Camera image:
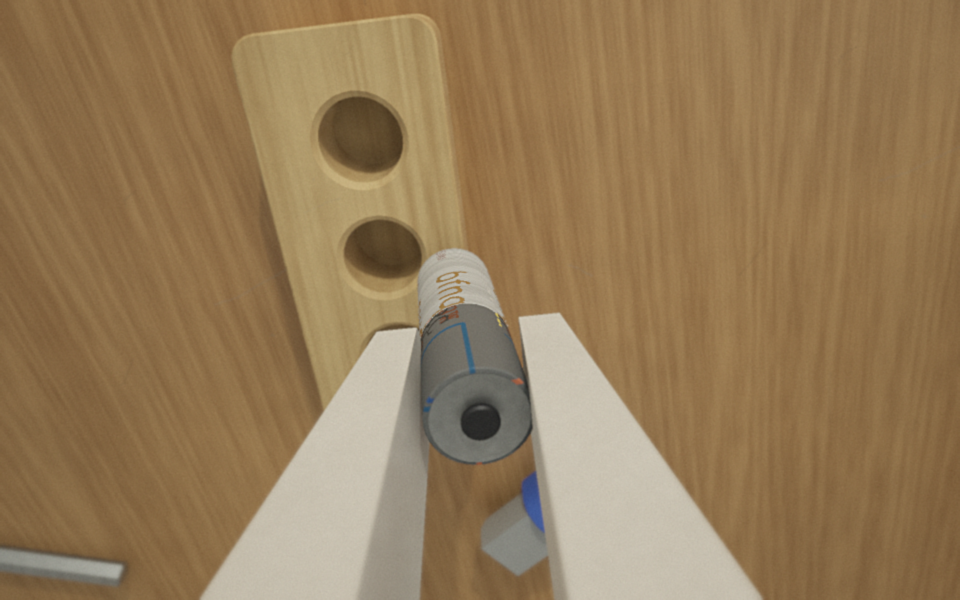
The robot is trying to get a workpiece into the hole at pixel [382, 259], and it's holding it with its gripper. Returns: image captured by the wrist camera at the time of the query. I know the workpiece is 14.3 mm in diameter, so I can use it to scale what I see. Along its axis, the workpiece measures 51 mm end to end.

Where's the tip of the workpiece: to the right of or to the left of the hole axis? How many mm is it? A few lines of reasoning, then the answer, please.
Leading end at (453, 282), hole at (382, 259)
Gap along the axis ≈ 7.4 mm
Pushed straight in, it lands at (454, 268)
Its miss has a component of 72.5 px to the right
Scale that way ≈ 4.82 px/mm
Offset = 72.5 / 4.82 = 15.0 mm
=> Right, 15.0 mm
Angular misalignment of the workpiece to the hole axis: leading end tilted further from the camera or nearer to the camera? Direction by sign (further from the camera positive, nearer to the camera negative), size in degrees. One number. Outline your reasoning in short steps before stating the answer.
Leading end at (453, 282)
50 mm back along its center line: (480, 419)
If it were straight, that would be at (444, 440)
The difference has a component of 25.7 px nearer to the camera
At about 6.59 px/mm, that's 25.7 / 6.59 = 3.9 mm
Its rear end leans asin(3.9 / 50) = 4° that way, so its leading end points further from the camera
=> 4
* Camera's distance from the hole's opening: 13.1 cm
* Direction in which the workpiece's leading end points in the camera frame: [-0.11, -0.37, 0.92]
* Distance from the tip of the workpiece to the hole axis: 15.1 mm
